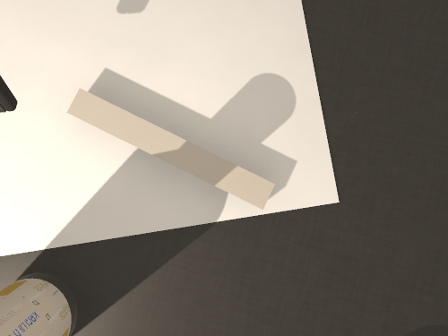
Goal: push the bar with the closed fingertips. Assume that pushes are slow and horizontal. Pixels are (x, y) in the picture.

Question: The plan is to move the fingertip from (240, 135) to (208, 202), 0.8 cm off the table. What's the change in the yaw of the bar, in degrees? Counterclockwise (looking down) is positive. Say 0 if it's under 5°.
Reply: -26
